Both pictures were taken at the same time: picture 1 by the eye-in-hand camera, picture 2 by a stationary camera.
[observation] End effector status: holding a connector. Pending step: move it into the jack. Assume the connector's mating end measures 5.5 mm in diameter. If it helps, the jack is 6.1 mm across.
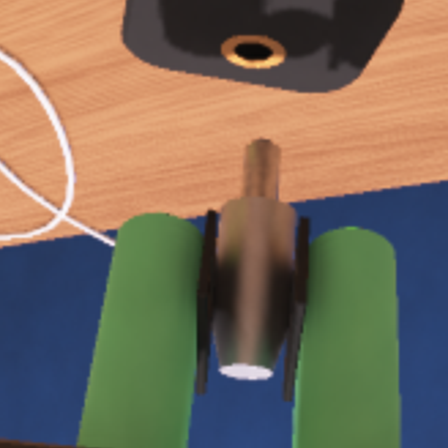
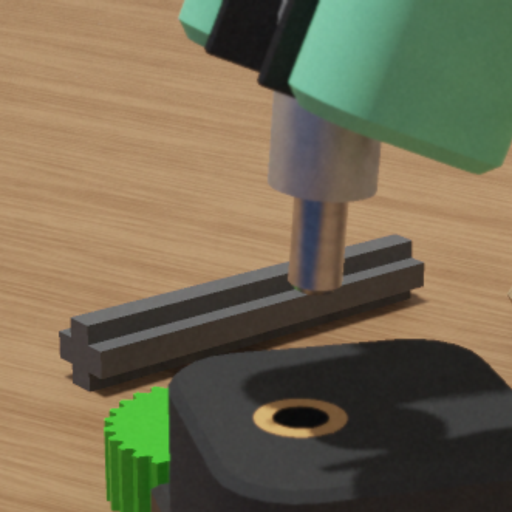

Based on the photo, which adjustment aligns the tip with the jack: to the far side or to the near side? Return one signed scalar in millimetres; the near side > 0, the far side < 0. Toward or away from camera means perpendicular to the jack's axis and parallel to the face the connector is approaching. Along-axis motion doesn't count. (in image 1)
0

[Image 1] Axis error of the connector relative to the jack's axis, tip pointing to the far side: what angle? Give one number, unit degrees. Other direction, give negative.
3

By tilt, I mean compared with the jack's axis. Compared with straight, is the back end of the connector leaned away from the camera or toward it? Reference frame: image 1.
Toward the camera
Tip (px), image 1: (263, 144)
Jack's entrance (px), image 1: (253, 51)
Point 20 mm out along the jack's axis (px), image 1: (241, 170)
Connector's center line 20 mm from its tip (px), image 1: (254, 271)
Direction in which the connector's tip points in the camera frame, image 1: [0.09, -0.94, 0.33]
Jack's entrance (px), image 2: (300, 417)
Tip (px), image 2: (314, 288)
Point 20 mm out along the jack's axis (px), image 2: (302, 239)
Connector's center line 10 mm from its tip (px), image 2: (321, 195)
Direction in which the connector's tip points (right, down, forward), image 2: [-0.12, 0.91, 0.39]
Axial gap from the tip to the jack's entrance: 16 mm
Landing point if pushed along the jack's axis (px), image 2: (312, 427)
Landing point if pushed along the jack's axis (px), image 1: (271, 53)

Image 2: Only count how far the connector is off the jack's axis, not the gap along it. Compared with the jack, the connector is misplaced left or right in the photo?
Right

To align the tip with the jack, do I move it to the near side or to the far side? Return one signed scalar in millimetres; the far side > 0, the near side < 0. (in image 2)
3
